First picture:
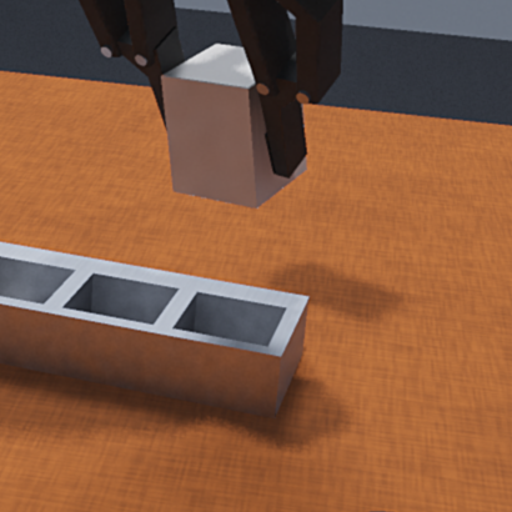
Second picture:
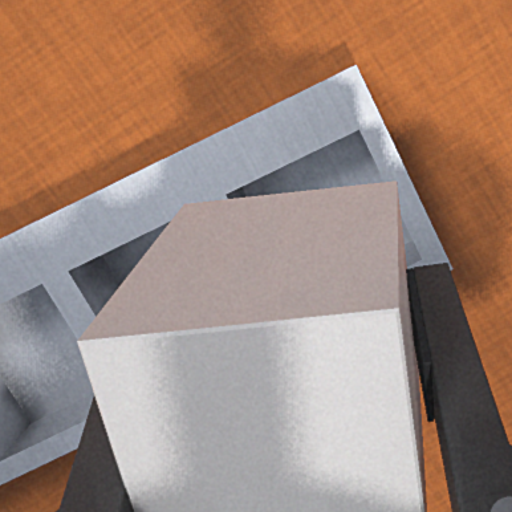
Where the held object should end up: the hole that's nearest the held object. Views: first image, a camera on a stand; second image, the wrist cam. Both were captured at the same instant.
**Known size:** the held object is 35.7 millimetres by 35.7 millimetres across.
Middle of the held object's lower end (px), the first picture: (240, 181)
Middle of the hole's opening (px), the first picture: (231, 317)
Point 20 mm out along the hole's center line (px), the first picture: (235, 269)
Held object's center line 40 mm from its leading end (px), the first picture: (232, 78)
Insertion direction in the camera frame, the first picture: [-0.07, 0.95, 0.32]
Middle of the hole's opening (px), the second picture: (325, 227)
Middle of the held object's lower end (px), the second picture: (307, 287)
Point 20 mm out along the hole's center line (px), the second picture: (323, 246)
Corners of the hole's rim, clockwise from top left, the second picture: (225, 194), (359, 129), (422, 259), (294, 320)
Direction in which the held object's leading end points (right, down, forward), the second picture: [-0.01, -0.39, 0.92]
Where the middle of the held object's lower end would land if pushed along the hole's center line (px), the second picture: (318, 225)
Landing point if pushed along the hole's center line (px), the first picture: (228, 315)
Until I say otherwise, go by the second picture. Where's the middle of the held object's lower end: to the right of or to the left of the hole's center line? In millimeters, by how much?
Left, 1.8 mm
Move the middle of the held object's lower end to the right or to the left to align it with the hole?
Right
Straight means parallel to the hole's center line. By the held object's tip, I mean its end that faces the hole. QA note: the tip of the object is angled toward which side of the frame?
Right
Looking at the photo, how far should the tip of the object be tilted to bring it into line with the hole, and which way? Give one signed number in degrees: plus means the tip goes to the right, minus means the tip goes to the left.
-4°
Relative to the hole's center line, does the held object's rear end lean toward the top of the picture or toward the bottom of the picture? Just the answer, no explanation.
Down
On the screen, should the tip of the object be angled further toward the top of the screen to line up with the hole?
No
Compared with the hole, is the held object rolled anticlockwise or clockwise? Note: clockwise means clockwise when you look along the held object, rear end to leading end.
Clockwise
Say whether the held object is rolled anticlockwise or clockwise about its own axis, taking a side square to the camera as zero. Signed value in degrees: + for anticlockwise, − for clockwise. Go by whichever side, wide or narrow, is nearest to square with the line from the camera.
21
